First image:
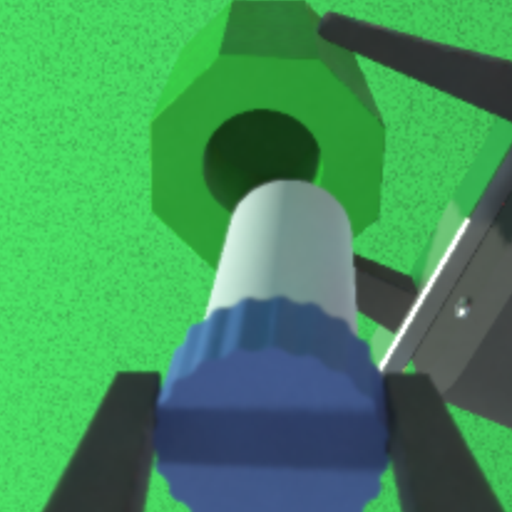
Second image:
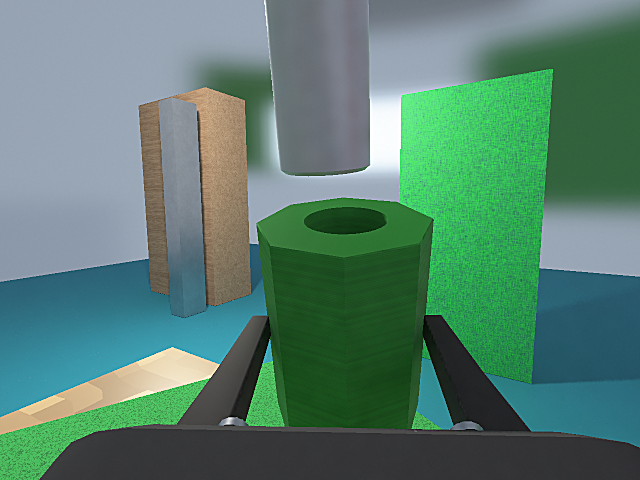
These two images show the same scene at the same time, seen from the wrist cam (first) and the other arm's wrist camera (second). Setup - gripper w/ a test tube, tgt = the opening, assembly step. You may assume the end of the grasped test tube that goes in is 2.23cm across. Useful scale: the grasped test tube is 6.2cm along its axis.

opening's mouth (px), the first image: (262, 166)
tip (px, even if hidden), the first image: (290, 234)
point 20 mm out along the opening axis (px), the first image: (261, 205)
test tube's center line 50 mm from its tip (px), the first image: (274, 390)
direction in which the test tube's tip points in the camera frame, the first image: [0.12, -0.34, 0.93]
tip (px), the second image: (325, 170)
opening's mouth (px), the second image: (345, 219)
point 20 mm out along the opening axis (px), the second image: (344, 147)
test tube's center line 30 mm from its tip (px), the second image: (318, 33)
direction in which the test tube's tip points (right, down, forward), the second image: [0.06, 0.95, 0.31]
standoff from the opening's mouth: 1.57 cm
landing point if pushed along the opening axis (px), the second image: (327, 229)
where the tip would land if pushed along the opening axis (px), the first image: (288, 202)
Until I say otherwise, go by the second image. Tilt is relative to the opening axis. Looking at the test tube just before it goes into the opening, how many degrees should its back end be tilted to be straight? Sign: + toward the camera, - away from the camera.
+3.7°
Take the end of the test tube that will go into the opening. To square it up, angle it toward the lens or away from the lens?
Away from the lens
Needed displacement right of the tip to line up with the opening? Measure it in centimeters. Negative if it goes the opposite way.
0.50
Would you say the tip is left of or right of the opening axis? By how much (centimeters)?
left, 0.50 cm
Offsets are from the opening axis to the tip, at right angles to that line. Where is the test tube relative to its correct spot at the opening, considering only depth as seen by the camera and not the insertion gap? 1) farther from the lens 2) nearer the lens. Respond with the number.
2
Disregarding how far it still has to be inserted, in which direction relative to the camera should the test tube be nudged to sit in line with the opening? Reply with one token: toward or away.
away
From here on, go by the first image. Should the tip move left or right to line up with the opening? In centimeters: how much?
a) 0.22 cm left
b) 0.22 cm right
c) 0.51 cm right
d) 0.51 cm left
d
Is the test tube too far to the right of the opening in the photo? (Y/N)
Y
